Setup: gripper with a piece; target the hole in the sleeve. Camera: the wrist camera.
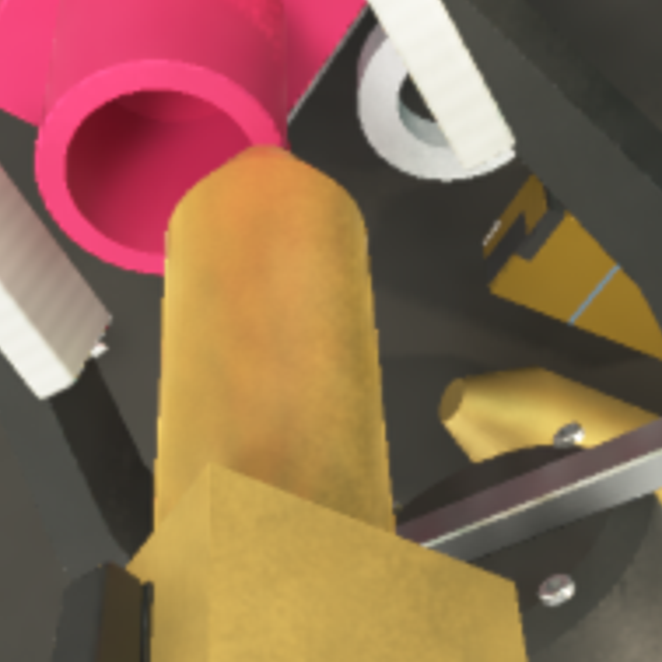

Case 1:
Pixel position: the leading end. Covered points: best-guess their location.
(264, 174)
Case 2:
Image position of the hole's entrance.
(162, 176)
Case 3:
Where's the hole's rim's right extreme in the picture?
(259, 180)
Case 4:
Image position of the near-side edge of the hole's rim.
(162, 89)
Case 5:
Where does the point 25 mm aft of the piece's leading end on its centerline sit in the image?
(267, 293)
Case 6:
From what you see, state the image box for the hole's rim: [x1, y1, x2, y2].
[64, 89, 259, 254]
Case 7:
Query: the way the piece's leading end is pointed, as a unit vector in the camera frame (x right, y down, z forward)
[-0.01, -0.79, 0.62]
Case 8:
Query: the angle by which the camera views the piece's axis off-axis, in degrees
35
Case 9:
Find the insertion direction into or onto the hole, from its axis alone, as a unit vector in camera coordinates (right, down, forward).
[0.00, -0.79, 0.61]
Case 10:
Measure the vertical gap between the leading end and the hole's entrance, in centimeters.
0.20
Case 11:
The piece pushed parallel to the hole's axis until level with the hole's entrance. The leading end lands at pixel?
(264, 165)
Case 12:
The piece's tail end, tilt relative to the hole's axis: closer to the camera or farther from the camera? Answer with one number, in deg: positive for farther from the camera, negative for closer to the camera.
-1
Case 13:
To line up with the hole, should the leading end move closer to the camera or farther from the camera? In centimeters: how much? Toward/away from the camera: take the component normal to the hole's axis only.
0.24 cm farther
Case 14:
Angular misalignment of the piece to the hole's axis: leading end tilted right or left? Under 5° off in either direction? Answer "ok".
ok
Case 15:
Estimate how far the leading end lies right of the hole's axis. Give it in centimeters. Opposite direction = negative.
+1.40
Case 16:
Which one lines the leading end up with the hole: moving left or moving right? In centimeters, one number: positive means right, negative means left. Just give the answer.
-1.40
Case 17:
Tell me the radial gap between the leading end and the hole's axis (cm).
1.42
